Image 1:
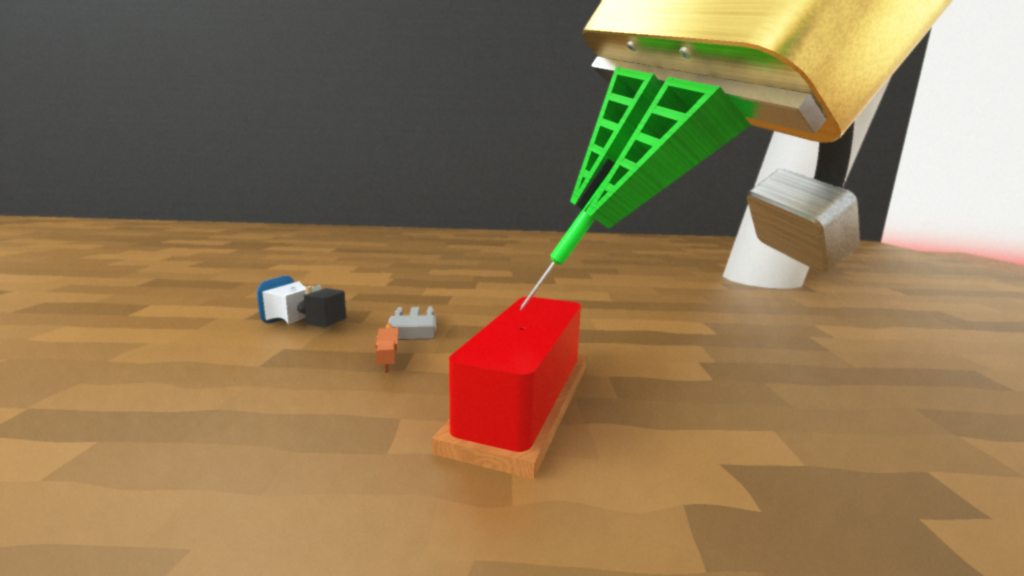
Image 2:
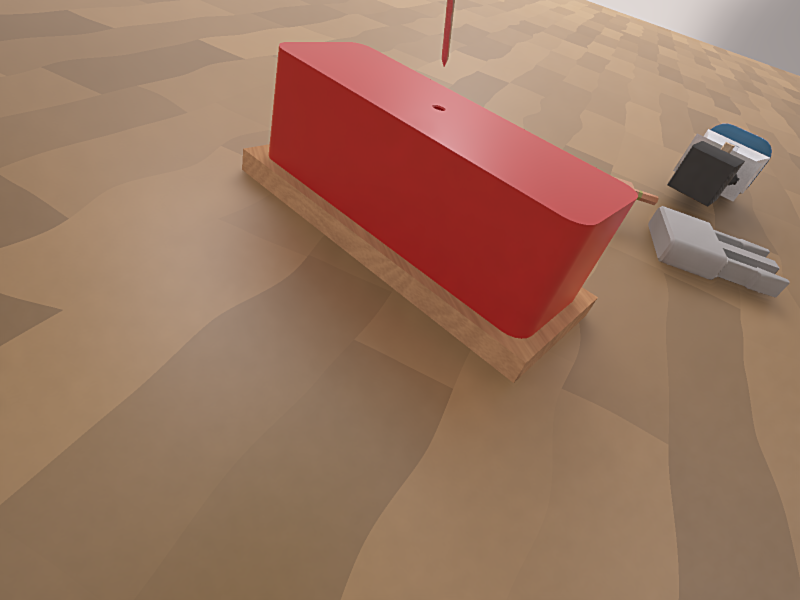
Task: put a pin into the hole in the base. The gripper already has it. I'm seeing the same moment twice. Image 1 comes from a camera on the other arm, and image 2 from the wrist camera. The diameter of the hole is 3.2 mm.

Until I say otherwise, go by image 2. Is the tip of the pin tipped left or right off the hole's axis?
right

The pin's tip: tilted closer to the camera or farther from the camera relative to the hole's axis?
farther

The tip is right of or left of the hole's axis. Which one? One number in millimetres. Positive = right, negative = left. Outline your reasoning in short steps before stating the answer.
Tip at (444, 66), hole at (438, 107)
Gap along the axis ≈ 9.8 mm
Pushed straight in, it lands at (433, 103)
Its miss has a component of 6.7 px left
Scale that way ≈ 3.66 px/mm
Offset = 6.7 / 3.66 = 1.8 mm
Final answer: -1.8

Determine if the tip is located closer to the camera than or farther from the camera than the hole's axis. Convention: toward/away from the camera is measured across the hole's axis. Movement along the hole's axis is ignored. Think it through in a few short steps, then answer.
Image 2: tip at (444, 66), hole at (438, 107)
Image 1: tip at (520, 310), hole at (522, 328)
Let g be the gap along the axis, d the offset away from image 2's camera, and s the offset to the right in image 2
s ≈ -1.8 mm
In image 2 it looks 10.0 mm out along the axis: 0.96 g + 0.3 d = 10.0
In image 1 it looks -1.4 mm across the axis (right is positive): -0.96 d - 0.27 s = -1.4
Solving: g = 9.8 mm, d = 2.0 mm
Final answer: farther
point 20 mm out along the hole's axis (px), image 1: (523, 288)
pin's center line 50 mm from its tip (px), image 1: (582, 223)
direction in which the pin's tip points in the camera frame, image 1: [-0.56, 0.80, 0.23]
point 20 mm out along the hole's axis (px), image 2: (463, 28)
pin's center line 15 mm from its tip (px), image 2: (449, 16)
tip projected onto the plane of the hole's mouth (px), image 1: (519, 330)
